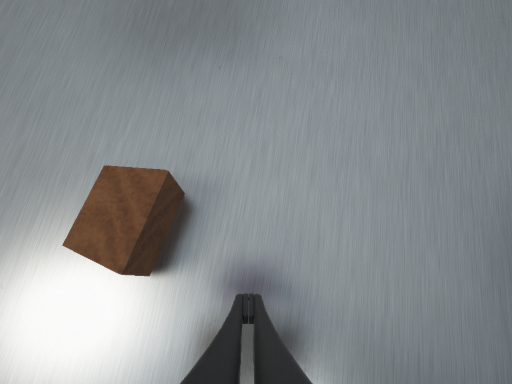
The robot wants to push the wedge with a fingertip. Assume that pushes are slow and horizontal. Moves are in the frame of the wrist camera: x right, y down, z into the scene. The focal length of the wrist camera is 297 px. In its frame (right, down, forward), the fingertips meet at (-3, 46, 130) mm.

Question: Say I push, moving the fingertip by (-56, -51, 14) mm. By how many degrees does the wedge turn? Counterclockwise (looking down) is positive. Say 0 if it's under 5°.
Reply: 23

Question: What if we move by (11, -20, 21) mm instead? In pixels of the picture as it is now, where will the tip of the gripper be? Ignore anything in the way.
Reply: (271, 243)

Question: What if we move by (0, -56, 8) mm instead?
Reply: (248, 169)

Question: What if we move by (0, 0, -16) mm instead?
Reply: (247, 312)

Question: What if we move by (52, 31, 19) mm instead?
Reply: (353, 346)

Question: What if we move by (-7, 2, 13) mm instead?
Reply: (234, 292)
